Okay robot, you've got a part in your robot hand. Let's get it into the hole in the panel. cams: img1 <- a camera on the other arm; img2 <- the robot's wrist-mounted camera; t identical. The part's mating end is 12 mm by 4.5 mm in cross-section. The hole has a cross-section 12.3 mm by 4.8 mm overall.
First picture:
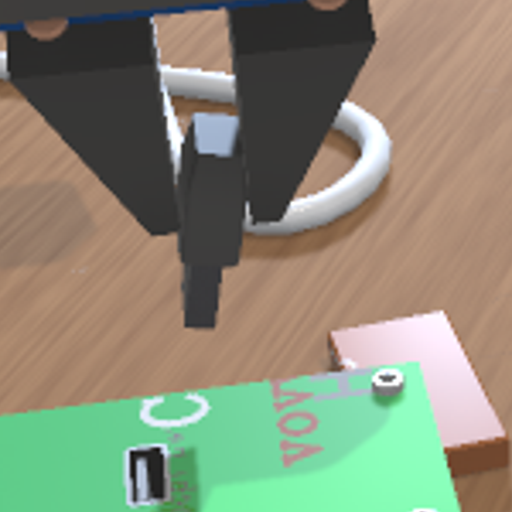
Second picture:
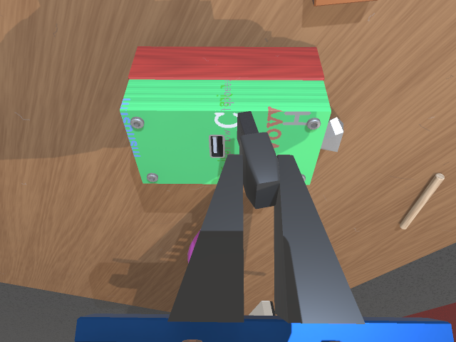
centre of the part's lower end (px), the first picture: (198, 307)
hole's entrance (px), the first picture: (147, 474)
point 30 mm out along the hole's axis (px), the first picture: (117, 298)
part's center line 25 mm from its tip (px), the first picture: (215, 160)
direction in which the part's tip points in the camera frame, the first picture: [-0.18, 0.83, 0.52]
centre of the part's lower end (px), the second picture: (243, 125)
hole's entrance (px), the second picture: (217, 146)
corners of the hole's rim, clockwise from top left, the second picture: (210, 135), (222, 136), (223, 156), (211, 156)
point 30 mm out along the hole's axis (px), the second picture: (214, 208)
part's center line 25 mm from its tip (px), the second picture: (263, 183)
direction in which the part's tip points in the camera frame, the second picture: [-0.20, -0.76, 0.62]
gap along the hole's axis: 12 mm
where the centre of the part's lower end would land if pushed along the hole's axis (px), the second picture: (243, 101)
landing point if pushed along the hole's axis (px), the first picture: (206, 372)
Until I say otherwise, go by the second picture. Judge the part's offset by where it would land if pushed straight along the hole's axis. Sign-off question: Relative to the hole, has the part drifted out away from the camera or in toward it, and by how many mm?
In toward the camera, 24 mm
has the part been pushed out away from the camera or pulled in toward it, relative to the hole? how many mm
pulled in toward the camera, 24 mm
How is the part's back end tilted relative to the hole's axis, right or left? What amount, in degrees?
right, 12 deg
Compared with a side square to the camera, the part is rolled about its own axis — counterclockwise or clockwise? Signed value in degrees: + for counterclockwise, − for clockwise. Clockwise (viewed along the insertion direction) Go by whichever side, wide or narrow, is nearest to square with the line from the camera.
-15
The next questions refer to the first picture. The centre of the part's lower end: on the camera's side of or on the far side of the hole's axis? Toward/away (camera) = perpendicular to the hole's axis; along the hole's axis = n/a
far side
